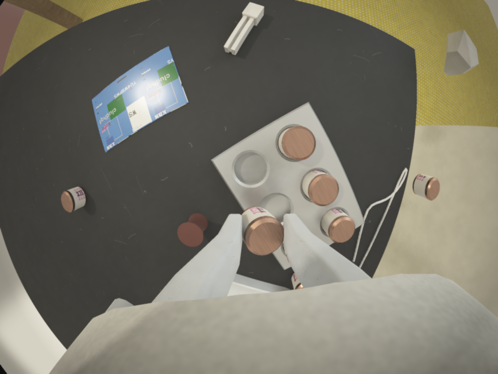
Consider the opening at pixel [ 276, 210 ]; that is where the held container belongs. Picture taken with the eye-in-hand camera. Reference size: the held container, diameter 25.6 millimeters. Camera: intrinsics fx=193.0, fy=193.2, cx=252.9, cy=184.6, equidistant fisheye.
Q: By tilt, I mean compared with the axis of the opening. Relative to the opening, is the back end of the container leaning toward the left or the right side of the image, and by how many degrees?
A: Toward the right side, 15 degrees
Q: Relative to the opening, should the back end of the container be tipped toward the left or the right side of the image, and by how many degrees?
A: Toward the left side, 15 degrees
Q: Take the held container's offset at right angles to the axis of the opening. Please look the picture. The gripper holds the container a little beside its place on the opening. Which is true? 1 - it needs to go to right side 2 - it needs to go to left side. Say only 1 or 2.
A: 1
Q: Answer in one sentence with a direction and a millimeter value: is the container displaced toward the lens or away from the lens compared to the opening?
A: It is displaced 3.7 mm toward the lens.
